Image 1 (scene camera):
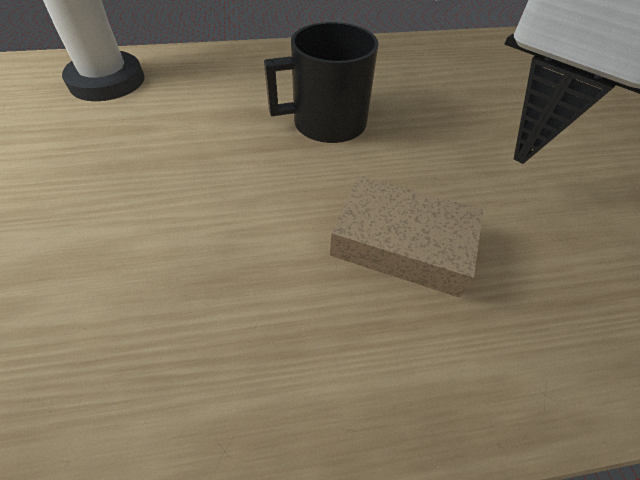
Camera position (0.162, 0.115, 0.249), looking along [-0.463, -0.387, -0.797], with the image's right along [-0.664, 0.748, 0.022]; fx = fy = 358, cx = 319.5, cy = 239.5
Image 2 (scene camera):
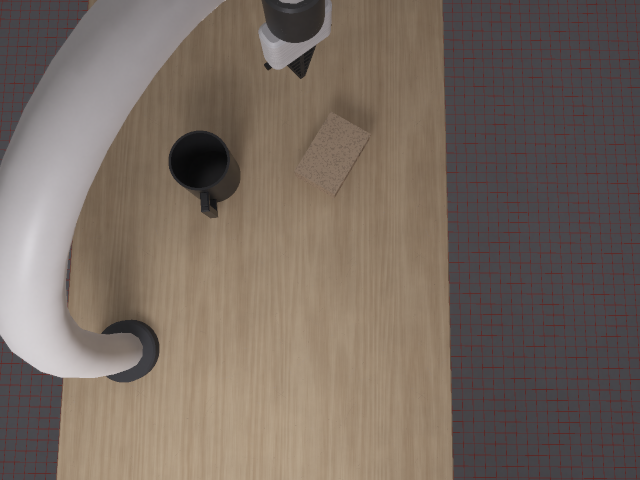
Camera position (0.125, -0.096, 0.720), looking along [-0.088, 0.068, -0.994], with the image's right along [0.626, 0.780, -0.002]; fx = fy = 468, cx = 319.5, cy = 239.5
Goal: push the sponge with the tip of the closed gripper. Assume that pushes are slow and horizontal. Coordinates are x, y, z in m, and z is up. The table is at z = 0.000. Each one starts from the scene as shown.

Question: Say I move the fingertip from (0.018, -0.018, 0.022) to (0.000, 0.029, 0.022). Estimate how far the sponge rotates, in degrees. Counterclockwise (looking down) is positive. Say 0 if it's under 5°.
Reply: 9

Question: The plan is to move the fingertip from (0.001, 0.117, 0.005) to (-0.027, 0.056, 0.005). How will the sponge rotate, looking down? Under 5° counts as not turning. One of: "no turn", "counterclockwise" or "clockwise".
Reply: counterclockwise

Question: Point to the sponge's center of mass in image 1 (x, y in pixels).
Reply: (405, 232)

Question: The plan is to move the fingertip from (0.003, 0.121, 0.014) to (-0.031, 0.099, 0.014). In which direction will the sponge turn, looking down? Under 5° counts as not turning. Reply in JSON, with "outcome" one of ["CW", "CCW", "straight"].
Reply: {"outcome": "CCW"}

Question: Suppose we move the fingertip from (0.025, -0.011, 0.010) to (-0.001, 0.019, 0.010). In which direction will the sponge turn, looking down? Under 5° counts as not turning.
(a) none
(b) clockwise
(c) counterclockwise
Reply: a

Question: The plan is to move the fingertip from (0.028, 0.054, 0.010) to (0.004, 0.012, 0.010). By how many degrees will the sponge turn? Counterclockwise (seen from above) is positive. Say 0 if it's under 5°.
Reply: -21

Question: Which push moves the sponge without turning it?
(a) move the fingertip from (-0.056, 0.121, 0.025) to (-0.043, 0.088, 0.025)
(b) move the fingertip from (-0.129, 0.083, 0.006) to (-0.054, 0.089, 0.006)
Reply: (a)

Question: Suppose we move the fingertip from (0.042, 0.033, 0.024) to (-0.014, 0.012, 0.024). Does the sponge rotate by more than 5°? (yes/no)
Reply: yes

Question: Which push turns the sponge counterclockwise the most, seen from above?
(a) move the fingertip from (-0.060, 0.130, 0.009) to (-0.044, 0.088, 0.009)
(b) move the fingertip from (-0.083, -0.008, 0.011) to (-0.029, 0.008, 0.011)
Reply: (b)

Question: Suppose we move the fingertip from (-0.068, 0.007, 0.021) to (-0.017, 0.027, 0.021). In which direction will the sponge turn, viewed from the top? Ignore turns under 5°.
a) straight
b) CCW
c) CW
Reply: b

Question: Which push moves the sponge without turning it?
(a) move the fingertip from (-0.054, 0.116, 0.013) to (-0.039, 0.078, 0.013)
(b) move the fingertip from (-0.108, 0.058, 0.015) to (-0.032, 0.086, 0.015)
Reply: (a)

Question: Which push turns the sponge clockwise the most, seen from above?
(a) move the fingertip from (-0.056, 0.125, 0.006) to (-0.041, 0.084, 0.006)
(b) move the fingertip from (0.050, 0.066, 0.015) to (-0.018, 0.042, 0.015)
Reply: (b)

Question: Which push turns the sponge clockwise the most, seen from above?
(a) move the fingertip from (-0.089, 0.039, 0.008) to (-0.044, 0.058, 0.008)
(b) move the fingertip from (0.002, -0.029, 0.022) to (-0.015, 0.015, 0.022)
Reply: (a)
